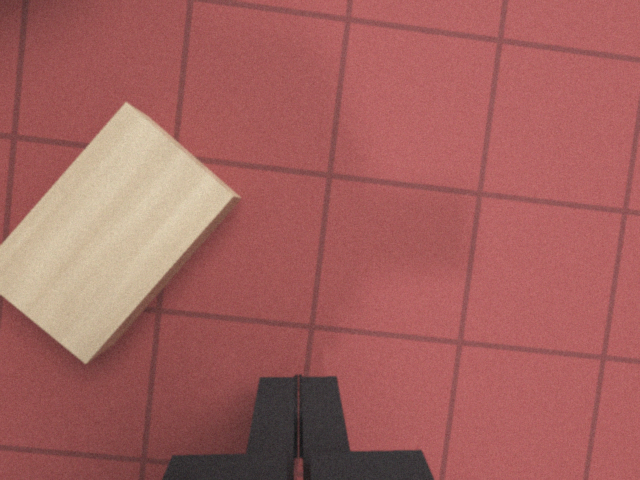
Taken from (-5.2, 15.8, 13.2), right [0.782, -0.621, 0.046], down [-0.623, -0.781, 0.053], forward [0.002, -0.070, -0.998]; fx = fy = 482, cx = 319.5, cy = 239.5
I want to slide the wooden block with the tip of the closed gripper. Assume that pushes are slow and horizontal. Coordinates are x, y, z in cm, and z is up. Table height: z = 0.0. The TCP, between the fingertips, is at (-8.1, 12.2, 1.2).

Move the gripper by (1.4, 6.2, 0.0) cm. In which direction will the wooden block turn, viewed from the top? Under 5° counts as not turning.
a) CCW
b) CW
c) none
a

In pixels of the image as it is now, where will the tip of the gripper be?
(186, 166)

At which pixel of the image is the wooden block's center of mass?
(119, 233)
